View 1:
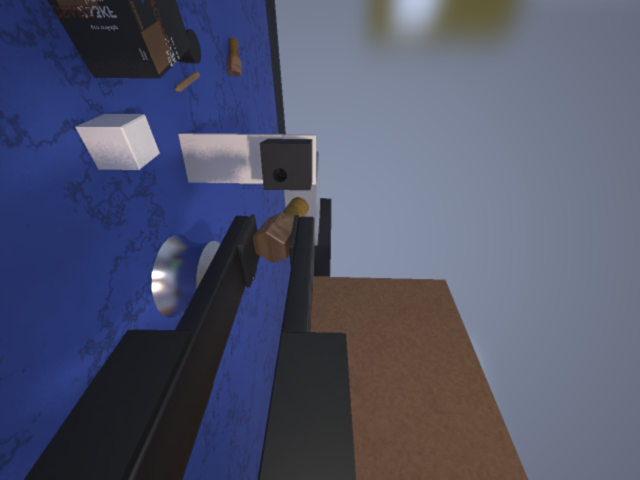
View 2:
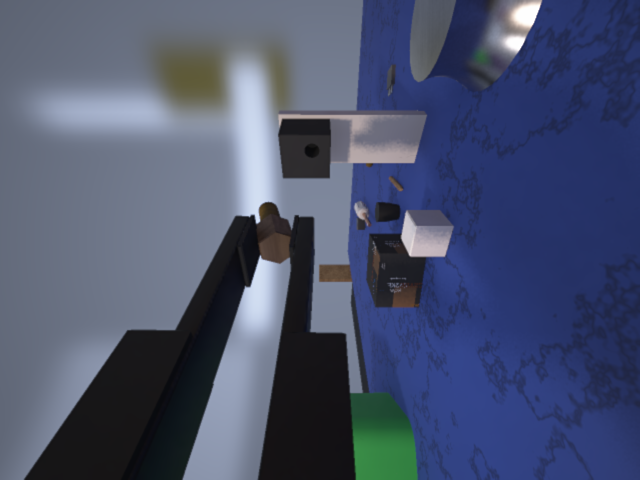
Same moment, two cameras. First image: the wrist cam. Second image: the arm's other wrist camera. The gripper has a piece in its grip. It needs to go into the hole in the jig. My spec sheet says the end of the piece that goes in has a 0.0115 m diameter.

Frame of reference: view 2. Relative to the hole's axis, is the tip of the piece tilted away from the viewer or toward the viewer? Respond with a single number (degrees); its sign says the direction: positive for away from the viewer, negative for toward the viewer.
14.5
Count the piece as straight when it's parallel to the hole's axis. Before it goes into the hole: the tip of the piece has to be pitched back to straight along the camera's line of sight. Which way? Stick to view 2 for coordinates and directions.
Toward the lens
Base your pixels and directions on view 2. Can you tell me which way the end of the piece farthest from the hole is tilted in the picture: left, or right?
Right
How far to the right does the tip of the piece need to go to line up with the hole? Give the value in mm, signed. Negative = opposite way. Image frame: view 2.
24
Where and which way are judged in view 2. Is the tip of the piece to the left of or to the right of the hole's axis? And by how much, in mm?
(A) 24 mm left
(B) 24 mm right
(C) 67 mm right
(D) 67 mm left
A
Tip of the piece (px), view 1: (299, 205)
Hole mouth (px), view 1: (279, 175)
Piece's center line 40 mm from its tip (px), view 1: (269, 248)
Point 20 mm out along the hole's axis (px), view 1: (275, 181)
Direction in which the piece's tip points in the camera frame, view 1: [0.29, -0.59, 0.75]
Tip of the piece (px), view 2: (268, 210)
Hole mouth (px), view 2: (311, 150)
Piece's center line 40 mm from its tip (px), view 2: (277, 248)
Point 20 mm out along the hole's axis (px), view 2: (311, 163)
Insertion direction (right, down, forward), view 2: [0.00, -0.71, 0.71]
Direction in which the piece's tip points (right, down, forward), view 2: [-0.27, -0.53, 0.81]
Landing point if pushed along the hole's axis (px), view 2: (281, 150)
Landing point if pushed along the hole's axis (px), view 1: (308, 176)
